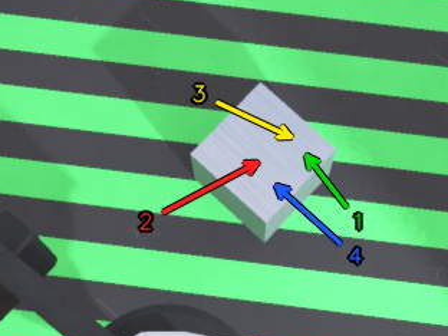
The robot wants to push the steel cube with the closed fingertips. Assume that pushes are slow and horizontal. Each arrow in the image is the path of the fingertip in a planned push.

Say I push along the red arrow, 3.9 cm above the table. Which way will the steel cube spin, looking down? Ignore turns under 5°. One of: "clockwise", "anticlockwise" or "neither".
neither
